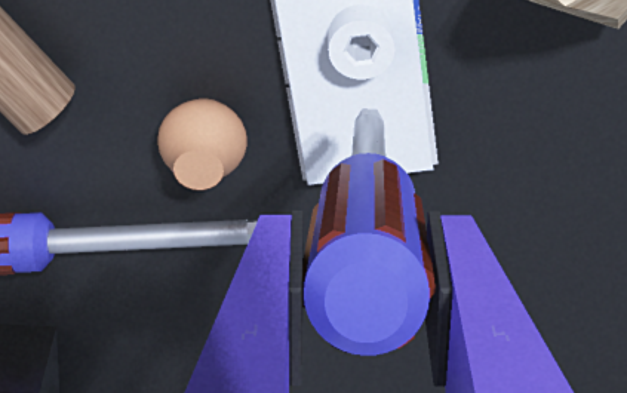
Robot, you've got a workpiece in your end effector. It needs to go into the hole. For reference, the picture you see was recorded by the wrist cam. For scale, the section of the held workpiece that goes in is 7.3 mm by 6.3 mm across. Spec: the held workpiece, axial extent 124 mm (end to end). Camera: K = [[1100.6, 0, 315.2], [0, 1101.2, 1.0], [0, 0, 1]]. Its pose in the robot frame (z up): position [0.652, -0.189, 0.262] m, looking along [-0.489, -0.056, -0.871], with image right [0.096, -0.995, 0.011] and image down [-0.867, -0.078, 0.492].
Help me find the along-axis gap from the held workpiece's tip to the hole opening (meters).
0.0234

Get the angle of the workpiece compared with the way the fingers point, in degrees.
19.8

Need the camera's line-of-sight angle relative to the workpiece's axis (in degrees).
11.3

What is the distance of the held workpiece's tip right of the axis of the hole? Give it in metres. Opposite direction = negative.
0.0005

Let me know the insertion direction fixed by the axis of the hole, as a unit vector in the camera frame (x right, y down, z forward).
[0.00, -0.42, 0.91]

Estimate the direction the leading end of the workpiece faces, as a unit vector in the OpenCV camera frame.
[0.05, -0.09, 0.99]

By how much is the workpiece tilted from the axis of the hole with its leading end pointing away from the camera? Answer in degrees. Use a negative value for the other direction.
19.9

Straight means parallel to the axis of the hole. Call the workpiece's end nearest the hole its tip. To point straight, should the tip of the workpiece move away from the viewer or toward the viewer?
toward

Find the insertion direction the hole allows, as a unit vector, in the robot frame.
[-0.08, -0.02, -1.00]

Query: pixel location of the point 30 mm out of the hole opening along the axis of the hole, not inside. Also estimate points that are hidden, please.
(366, 108)

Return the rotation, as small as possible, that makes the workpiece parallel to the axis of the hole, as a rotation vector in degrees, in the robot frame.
[5, -19, 0]

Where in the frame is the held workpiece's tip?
(369, 121)

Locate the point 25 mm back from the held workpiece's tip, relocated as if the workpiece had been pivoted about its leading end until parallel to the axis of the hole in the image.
(374, 178)

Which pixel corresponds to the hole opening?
(361, 50)

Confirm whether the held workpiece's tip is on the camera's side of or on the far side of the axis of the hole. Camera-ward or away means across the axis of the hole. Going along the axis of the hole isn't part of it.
Far side

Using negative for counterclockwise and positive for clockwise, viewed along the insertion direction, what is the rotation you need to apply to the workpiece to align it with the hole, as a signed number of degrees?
-8.7°

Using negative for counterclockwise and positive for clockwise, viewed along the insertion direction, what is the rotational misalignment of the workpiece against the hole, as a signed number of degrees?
+8.7°

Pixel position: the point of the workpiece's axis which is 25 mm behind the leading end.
(368, 143)
